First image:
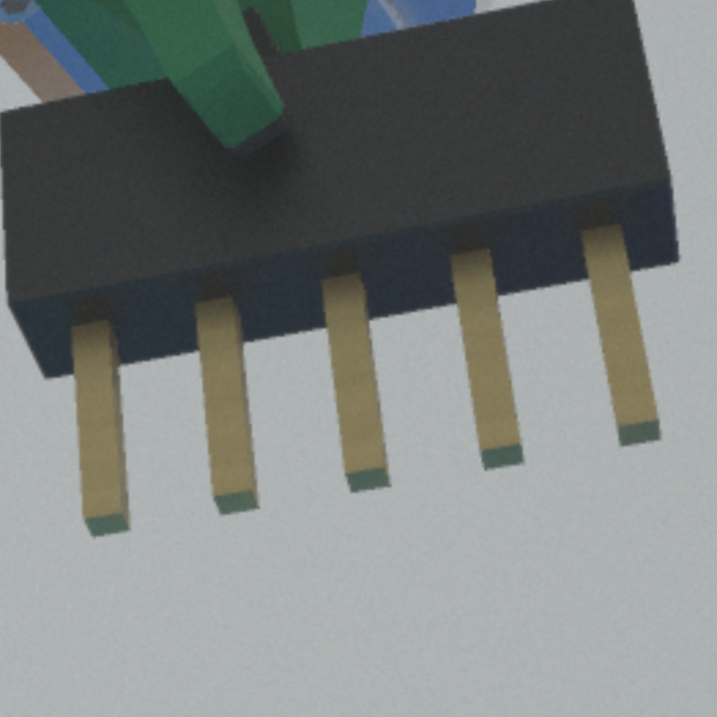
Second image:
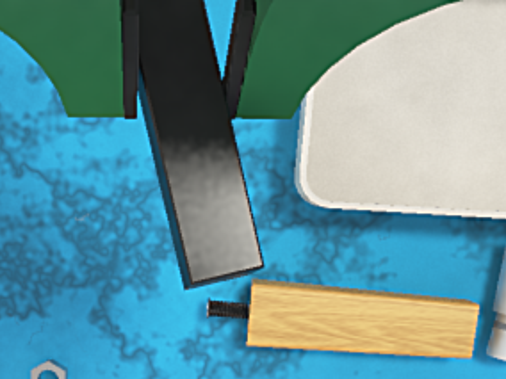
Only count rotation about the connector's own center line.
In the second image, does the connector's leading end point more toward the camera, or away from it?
away

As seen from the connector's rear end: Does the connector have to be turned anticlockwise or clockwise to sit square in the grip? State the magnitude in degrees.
clockwise, 14°

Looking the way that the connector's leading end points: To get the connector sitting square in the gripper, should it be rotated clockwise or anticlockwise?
clockwise
